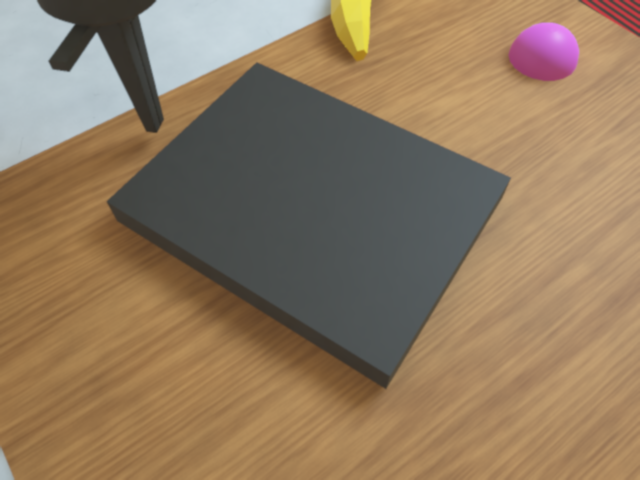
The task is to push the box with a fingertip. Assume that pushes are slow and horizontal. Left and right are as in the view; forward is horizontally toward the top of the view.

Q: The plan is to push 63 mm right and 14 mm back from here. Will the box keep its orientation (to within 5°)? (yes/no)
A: no
